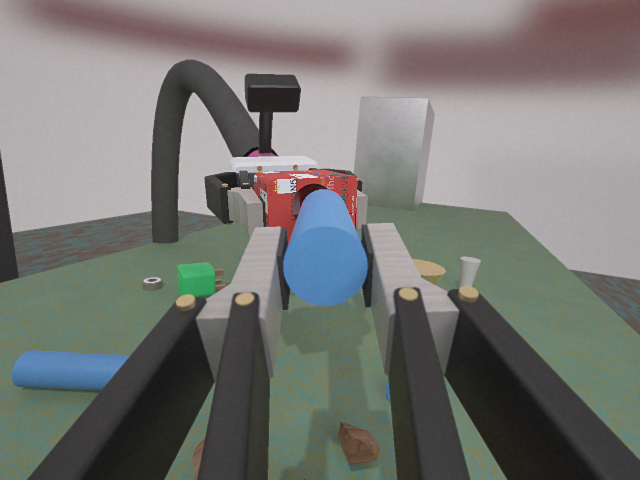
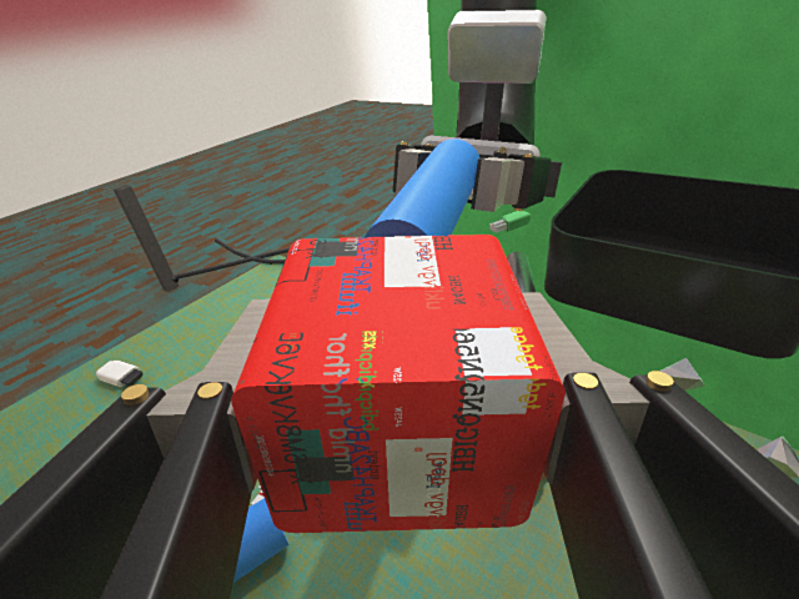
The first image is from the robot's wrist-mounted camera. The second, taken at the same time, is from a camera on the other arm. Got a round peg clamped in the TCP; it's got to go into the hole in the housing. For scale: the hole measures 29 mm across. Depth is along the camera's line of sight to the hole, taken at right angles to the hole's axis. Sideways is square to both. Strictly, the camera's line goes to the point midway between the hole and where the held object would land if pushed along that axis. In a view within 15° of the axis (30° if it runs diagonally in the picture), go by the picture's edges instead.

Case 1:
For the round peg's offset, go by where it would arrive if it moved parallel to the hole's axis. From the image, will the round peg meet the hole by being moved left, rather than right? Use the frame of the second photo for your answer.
Yes
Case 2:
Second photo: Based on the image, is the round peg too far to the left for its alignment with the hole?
No
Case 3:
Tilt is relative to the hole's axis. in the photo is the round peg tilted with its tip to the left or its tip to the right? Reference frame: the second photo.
left
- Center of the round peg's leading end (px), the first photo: (323, 212)
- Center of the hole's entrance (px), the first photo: (313, 205)
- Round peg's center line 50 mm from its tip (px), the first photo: (324, 232)
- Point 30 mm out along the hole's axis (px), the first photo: (329, 214)
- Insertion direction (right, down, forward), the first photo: [-0.32, -0.25, 0.91]
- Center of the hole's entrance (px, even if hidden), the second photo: (397, 290)
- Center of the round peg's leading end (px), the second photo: (398, 255)
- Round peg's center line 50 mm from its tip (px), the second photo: (433, 200)
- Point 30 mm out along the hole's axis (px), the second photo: (396, 244)
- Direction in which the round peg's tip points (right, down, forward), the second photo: [-0.30, 0.56, -0.77]
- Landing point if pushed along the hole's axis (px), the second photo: (400, 290)
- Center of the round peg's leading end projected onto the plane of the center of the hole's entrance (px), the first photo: (312, 206)
